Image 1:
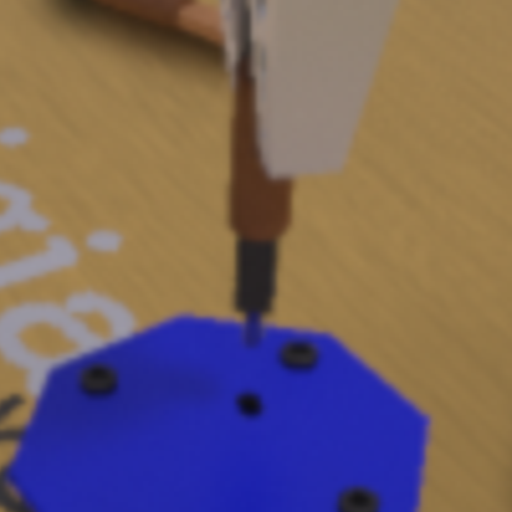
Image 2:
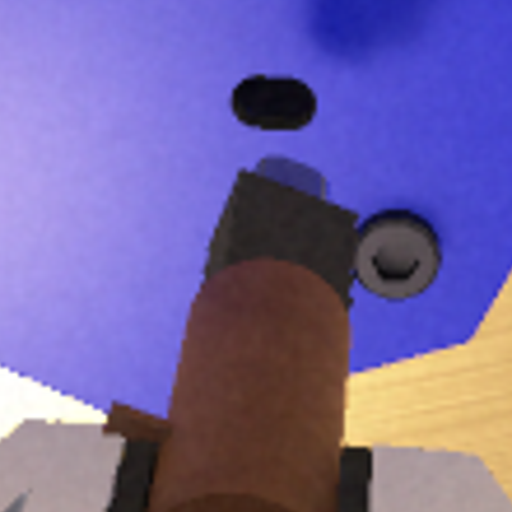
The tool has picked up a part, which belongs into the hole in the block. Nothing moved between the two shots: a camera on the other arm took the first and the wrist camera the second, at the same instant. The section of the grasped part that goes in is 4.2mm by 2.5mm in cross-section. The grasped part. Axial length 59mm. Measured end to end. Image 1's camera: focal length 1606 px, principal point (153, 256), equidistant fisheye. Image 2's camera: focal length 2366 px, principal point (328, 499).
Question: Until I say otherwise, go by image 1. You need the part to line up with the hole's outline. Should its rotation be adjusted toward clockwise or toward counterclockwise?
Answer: It should be adjusted toward counterclockwise.

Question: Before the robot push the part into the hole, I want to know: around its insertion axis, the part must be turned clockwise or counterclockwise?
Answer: Counterclockwise

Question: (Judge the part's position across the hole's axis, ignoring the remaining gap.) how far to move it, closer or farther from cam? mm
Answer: closer, 1.6 mm

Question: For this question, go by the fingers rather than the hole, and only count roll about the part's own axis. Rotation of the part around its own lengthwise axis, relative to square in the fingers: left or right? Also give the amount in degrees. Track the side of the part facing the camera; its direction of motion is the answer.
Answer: 18° left
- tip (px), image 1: (252, 337)
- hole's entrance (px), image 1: (249, 404)
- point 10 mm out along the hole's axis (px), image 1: (252, 346)
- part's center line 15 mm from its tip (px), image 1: (258, 243)
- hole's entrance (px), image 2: (273, 103)
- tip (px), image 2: (290, 180)
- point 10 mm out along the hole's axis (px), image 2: (262, 170)
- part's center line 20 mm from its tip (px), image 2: (266, 350)
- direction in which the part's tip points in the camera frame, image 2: [0.04, -0.52, 0.85]
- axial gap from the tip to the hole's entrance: 10.2 mm
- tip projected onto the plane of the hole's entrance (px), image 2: (300, 112)
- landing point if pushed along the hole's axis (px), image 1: (250, 396)
